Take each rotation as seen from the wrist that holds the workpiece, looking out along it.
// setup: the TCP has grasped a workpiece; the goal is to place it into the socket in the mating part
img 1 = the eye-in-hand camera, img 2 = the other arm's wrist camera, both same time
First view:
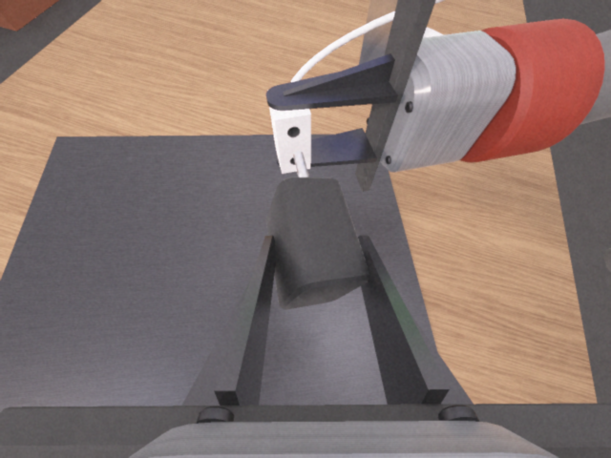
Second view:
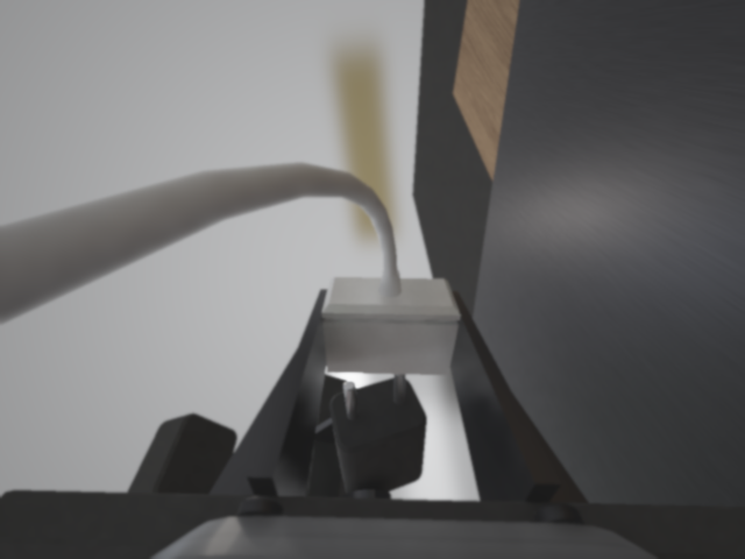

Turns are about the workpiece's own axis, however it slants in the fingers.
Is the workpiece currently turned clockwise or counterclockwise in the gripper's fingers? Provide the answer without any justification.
clockwise
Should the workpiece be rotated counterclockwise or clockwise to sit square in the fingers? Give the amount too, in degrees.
18 degrees counterclockwise
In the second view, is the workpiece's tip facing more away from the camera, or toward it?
toward
